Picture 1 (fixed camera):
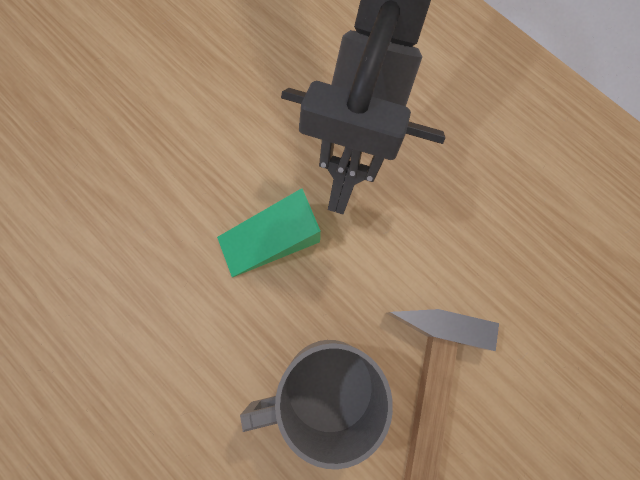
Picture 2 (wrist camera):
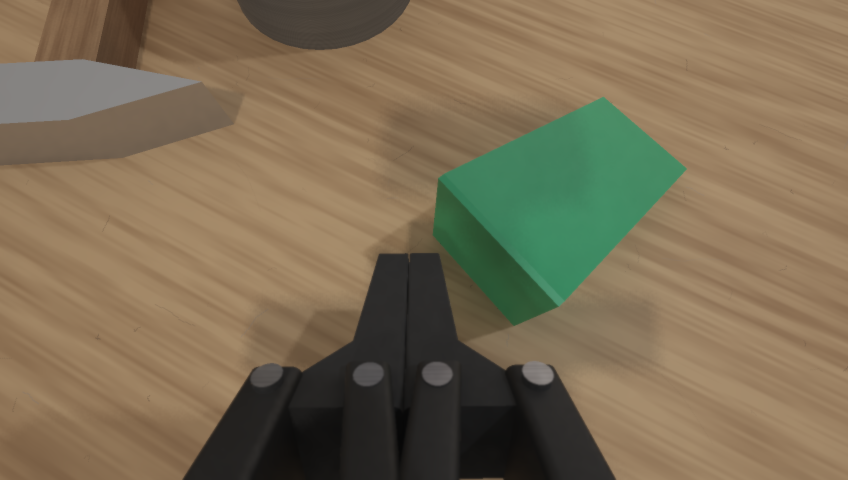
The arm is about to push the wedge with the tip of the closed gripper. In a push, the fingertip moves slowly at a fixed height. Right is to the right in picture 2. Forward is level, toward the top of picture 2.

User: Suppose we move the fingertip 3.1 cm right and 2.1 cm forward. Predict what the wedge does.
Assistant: It slides along with almost no turn.

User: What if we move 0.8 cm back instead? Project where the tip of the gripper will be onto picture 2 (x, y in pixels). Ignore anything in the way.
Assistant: [409, 317]
